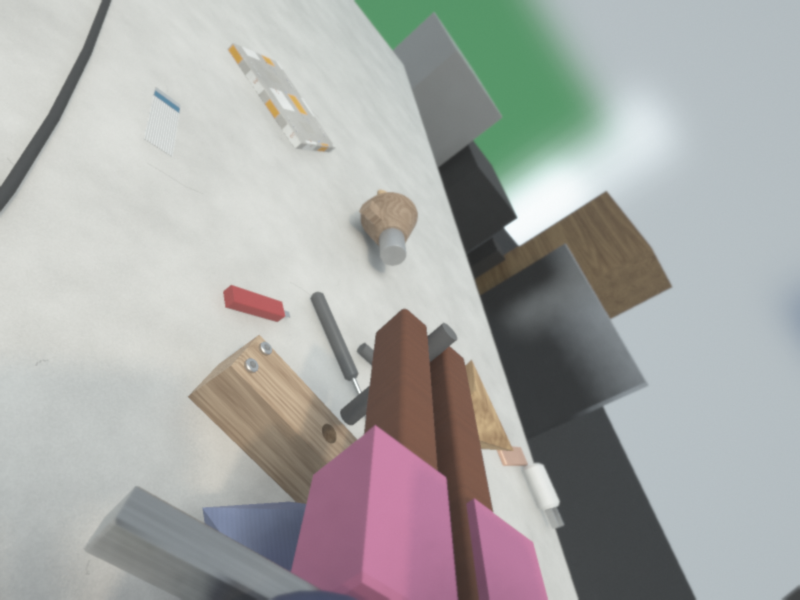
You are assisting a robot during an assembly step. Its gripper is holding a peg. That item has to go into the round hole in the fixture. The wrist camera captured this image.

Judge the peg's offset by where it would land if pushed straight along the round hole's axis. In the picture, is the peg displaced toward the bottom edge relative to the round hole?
No
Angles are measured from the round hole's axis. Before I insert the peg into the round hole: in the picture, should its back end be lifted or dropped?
Dropped
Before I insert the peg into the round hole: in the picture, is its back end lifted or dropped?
Lifted
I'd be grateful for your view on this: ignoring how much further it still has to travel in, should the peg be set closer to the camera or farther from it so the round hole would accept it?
closer
